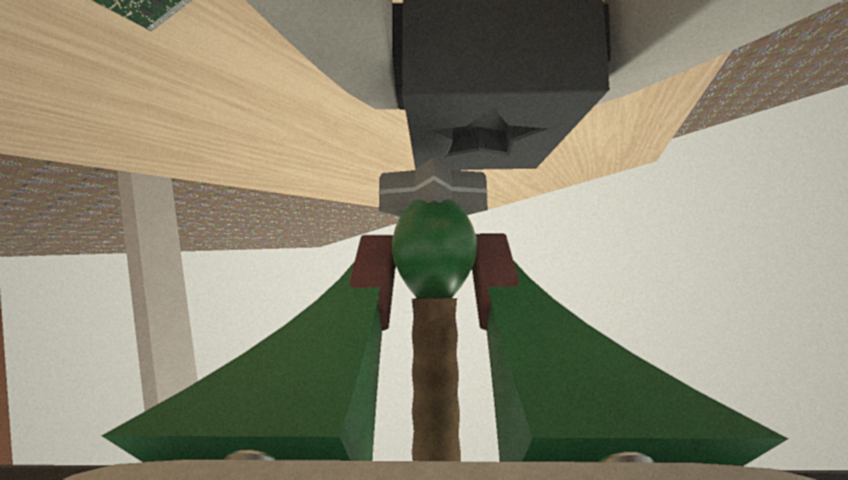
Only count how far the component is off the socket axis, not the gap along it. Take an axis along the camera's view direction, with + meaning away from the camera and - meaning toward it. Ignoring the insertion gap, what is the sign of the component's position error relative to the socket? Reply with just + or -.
+
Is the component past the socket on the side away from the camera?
Yes
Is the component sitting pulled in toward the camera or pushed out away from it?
Pushed out away from the camera, 1.3 mm.
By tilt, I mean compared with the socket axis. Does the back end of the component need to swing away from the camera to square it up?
Yes
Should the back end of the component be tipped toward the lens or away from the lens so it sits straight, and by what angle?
Away from the lens, 3°
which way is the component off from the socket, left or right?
left
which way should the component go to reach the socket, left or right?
right
